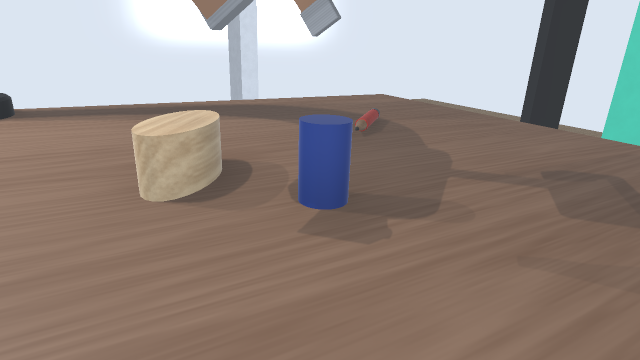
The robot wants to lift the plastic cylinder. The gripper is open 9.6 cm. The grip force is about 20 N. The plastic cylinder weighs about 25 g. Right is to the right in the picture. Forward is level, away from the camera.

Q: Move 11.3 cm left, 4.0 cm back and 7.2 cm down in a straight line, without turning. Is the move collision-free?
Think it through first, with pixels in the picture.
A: Path of the gripper's tip: [290, 22] to [43, 175]
Height above the table: 9.1 cm to 1.9 cm
After 9.9 cm, a finger hits the oval block at [185, 118].
Answer: No
